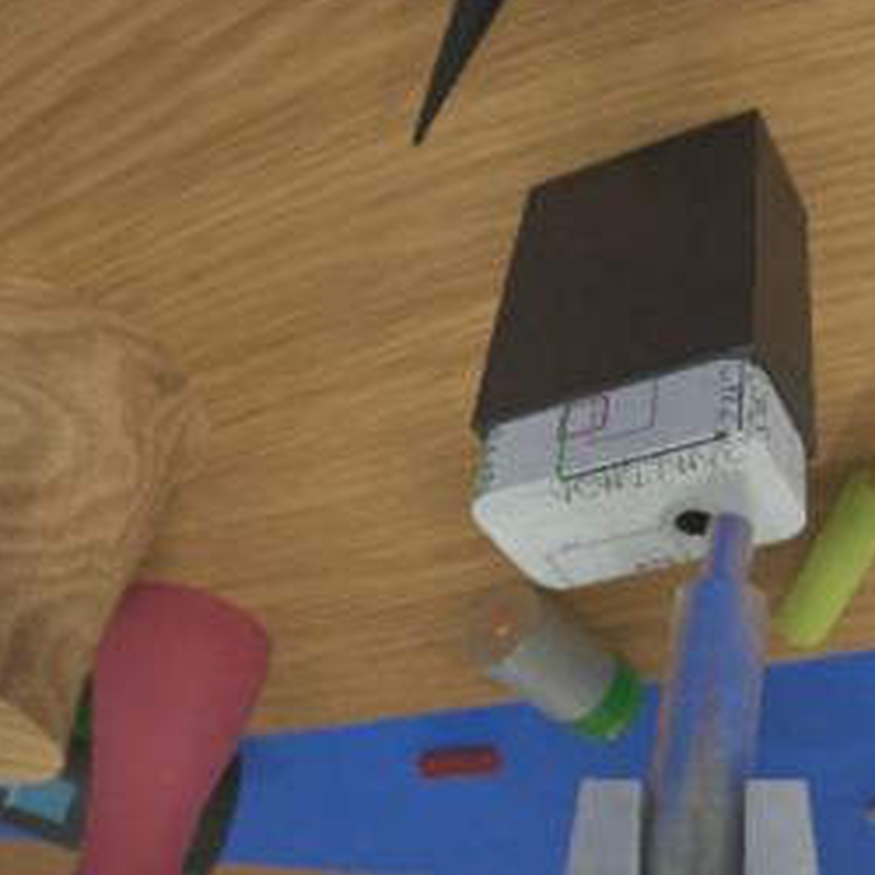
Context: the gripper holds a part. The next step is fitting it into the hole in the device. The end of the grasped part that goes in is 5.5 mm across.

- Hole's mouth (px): (695, 522)
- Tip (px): (731, 520)
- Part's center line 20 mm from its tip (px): (713, 672)
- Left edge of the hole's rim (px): (673, 521)
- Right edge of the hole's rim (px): (717, 523)
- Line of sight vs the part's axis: 56°
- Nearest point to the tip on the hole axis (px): (692, 583)
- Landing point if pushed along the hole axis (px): (733, 458)
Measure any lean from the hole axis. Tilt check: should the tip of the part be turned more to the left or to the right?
left
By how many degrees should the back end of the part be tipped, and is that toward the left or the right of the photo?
4°, toward the right.
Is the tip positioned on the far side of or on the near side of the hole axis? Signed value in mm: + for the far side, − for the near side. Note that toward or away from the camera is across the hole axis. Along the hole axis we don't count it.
-13.6
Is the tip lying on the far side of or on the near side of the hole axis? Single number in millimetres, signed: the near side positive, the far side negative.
13.6
